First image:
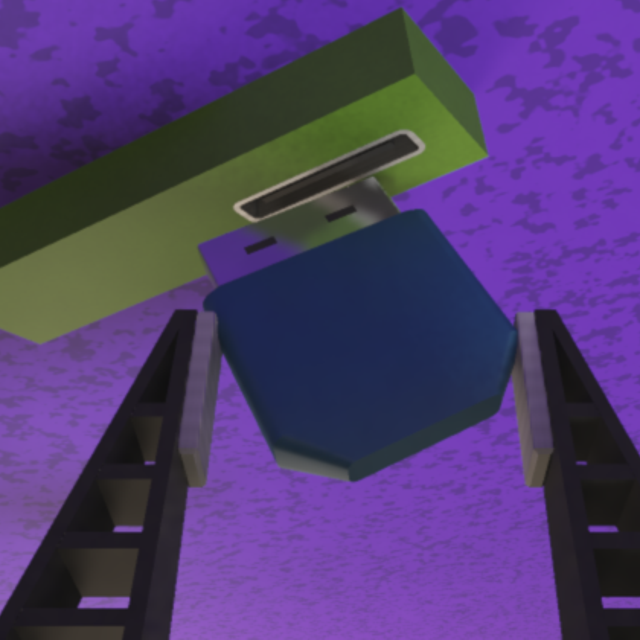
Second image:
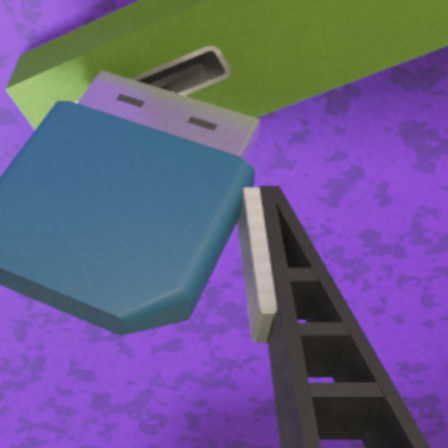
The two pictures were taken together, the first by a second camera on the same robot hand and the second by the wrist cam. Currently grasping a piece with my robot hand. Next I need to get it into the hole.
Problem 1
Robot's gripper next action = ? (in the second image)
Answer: Swing the piece's rear end 18° right and 14° towards the camera, pivoting on its leading end. Roll it 31° counterclockwise, as seen from its rear end. Shift the piece 6 mm left and 2 mm away from the camera. Then guide it straight in.
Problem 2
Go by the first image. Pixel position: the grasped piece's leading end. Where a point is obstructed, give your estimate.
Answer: [289, 218]
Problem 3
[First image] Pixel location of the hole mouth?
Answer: [327, 178]
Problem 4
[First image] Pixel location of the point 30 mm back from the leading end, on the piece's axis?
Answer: [388, 377]
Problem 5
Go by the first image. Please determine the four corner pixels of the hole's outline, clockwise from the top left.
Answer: [236, 206], [404, 131], [421, 148], [257, 220]
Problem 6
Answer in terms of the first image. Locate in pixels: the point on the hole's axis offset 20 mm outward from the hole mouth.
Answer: [343, 304]
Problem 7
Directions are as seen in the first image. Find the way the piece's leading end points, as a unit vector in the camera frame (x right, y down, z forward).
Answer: [-0.45, -0.65, 0.62]
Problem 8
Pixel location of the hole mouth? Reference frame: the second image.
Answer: [143, 92]
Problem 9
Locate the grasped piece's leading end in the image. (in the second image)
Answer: [177, 102]
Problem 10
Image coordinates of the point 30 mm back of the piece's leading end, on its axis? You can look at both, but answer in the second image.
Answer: [89, 245]
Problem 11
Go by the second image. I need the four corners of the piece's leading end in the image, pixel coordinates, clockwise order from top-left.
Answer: [100, 68], [261, 118], [258, 137], [101, 87]
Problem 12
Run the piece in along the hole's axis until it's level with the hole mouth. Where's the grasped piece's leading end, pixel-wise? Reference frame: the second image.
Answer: [179, 85]
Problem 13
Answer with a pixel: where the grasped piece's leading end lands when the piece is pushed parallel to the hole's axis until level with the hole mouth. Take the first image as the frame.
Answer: [286, 189]
